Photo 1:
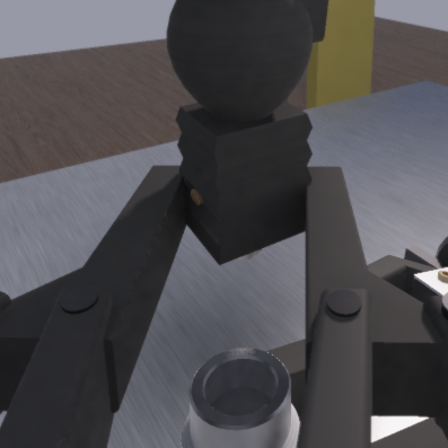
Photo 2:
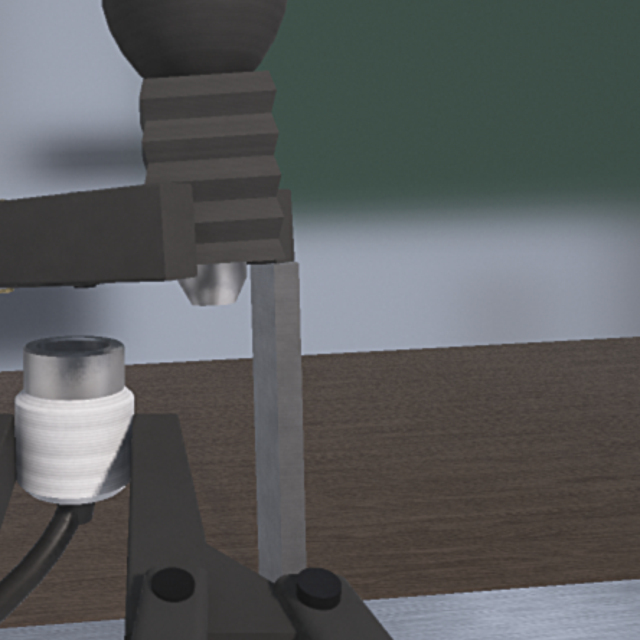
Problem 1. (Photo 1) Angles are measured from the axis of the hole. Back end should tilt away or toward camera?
away

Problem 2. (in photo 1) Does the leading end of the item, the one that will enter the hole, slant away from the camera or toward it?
away

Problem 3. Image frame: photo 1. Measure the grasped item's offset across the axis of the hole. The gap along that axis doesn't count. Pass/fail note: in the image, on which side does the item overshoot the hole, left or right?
Right

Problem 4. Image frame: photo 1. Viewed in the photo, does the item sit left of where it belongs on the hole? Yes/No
No

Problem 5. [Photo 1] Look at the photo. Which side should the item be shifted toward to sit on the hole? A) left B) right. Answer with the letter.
A

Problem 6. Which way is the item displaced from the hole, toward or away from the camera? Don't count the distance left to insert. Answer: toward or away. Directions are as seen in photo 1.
away

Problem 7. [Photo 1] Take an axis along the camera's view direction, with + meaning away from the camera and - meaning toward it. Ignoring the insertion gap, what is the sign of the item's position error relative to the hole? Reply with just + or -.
+

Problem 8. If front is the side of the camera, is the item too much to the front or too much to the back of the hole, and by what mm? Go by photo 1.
Too much to the back, 25.4 mm.
